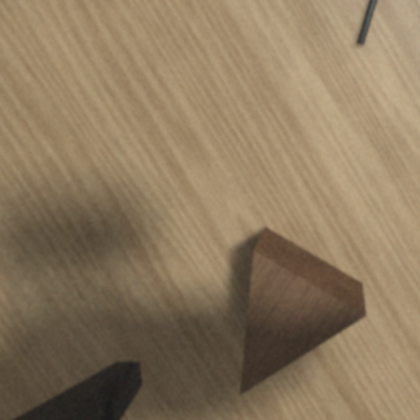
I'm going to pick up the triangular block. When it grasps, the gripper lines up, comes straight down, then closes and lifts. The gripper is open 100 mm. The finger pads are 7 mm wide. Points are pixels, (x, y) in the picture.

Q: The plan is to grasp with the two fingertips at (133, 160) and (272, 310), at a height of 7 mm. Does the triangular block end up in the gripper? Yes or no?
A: No
